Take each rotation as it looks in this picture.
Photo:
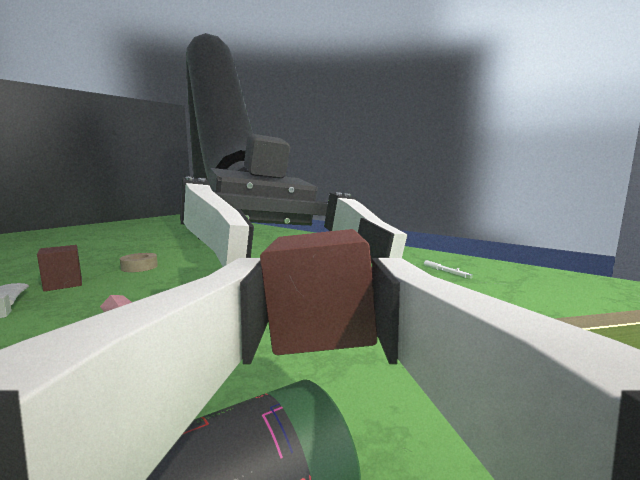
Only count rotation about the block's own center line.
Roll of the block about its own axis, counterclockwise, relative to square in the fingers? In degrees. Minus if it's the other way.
6

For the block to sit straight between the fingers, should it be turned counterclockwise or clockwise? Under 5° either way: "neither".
clockwise
